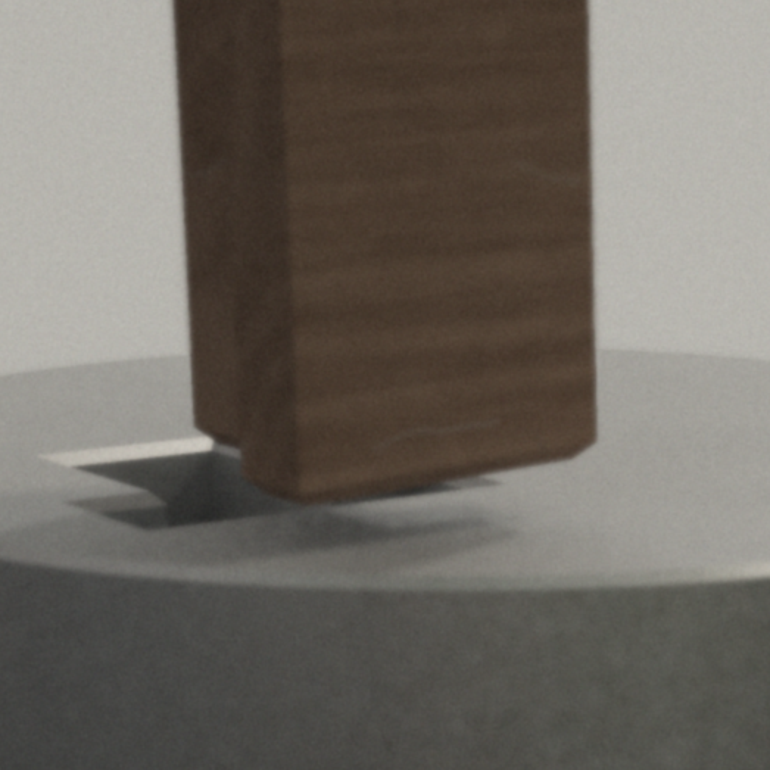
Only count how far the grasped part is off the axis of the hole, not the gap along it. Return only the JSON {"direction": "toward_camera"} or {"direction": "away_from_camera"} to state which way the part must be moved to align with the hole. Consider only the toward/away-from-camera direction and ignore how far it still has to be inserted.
{"direction": "away_from_camera"}
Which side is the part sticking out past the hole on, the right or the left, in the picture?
right
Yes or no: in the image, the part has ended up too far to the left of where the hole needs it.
No
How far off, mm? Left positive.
-8.4 mm
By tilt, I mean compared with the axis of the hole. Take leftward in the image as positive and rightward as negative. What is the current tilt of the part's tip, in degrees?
-2°
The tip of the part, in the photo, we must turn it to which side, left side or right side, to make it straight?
left
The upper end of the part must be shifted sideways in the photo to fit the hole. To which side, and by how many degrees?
Right, 2°
